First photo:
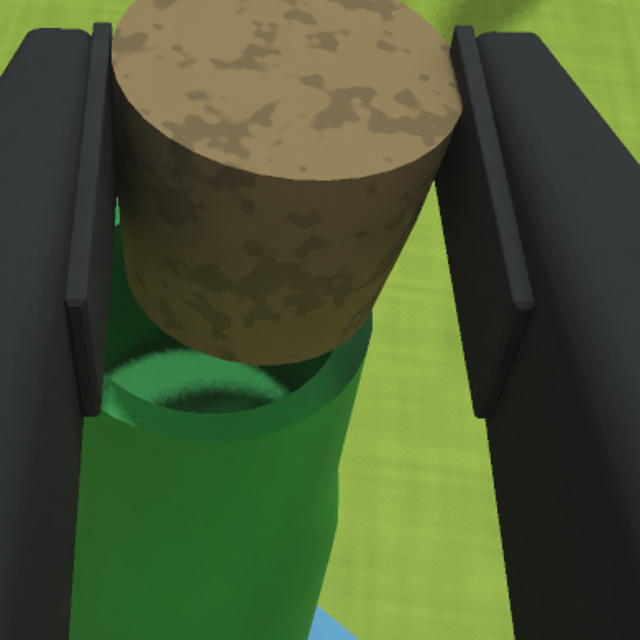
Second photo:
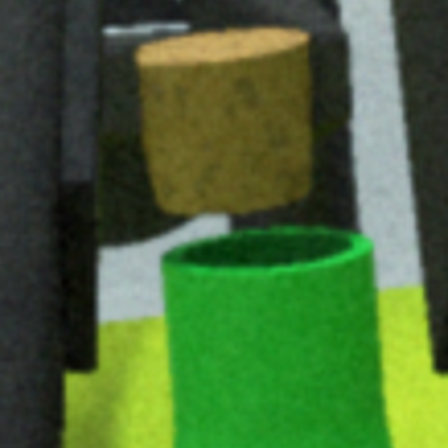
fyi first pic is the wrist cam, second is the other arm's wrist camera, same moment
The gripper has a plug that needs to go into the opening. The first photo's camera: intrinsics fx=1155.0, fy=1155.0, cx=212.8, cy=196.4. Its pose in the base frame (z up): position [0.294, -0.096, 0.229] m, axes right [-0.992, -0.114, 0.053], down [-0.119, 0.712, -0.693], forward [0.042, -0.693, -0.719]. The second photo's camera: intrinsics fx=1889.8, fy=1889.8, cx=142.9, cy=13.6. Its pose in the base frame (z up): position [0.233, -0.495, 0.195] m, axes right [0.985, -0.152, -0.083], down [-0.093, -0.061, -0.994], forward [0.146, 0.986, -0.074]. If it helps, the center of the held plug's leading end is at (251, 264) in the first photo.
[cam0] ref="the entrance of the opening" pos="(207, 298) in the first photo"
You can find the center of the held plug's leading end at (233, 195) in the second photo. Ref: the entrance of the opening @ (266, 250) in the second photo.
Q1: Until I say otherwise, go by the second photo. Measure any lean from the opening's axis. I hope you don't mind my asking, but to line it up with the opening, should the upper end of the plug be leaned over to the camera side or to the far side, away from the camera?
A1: Far side

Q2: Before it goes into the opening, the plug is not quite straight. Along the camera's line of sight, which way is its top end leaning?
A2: Toward the camera

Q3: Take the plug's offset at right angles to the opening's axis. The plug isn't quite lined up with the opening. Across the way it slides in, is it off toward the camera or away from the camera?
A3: away

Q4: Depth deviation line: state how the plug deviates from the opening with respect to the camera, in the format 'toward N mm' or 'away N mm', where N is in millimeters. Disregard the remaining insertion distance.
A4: away 1.7 mm

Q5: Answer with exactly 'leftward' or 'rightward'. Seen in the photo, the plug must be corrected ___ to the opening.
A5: rightward

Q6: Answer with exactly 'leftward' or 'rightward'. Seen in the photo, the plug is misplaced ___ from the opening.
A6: leftward

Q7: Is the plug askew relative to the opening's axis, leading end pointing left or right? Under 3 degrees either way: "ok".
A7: ok

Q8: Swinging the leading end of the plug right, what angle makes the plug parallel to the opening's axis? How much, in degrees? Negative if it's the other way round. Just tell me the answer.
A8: -2
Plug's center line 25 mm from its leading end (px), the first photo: (286, 72)
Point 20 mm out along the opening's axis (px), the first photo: (217, 171)
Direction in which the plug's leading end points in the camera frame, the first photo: [-0.10, 0.72, 0.68]
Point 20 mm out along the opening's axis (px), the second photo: (257, 135)
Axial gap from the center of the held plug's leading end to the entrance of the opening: 9.6 mm
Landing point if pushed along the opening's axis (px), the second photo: (238, 250)
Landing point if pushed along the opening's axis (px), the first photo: (245, 321)
